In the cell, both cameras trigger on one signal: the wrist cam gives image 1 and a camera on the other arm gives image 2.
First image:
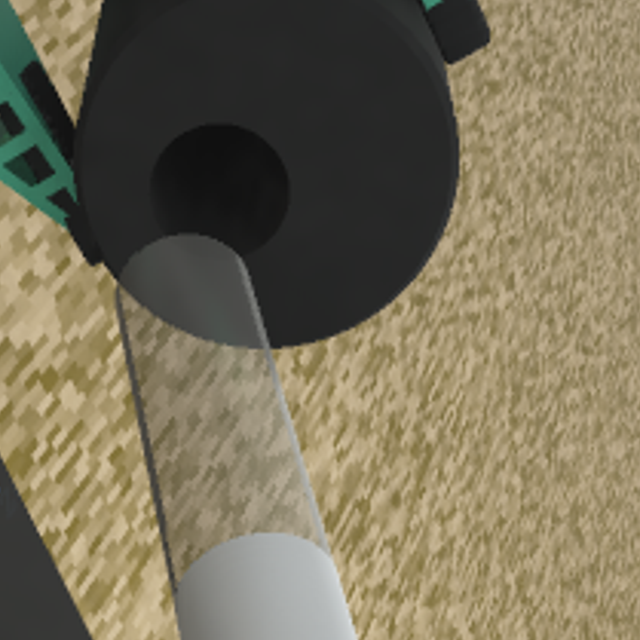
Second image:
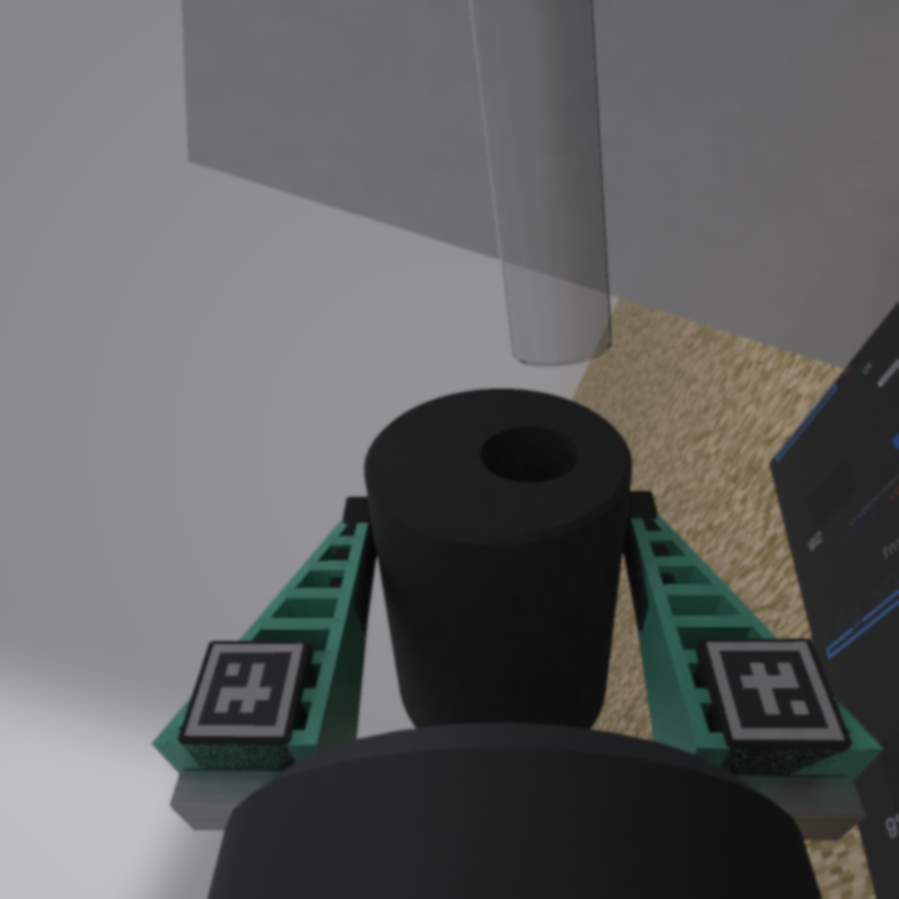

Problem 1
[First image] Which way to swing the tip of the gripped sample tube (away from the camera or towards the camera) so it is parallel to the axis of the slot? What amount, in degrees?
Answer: away, 5 degrees
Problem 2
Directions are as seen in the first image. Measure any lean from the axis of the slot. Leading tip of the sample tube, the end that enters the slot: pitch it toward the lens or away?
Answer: Away
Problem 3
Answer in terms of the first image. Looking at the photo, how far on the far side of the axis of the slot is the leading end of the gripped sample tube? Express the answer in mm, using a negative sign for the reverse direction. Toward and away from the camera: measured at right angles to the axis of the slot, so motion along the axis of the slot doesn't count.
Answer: 4.0
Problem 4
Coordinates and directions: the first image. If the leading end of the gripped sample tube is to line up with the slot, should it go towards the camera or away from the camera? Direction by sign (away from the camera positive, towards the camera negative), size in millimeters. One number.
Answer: -4.0
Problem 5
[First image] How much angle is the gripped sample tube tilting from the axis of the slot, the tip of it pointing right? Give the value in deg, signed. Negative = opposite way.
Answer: -10
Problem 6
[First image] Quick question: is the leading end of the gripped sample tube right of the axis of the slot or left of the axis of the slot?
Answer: left
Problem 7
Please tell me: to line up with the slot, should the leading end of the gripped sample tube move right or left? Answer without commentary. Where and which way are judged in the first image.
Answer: right
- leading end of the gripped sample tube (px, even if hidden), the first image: [181, 292]
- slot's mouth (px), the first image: [219, 193]
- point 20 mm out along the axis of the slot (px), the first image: [216, 261]
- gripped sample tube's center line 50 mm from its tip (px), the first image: [244, 546]
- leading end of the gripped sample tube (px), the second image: [561, 352]
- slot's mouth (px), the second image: [529, 453]
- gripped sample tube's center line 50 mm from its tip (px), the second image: [533, 29]
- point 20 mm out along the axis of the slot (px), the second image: [530, 361]
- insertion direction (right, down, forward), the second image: [0.06, 0.83, 0.56]
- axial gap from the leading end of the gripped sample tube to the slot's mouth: 21.2 mm
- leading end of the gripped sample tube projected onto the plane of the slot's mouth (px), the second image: [558, 449]
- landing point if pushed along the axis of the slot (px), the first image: [187, 219]
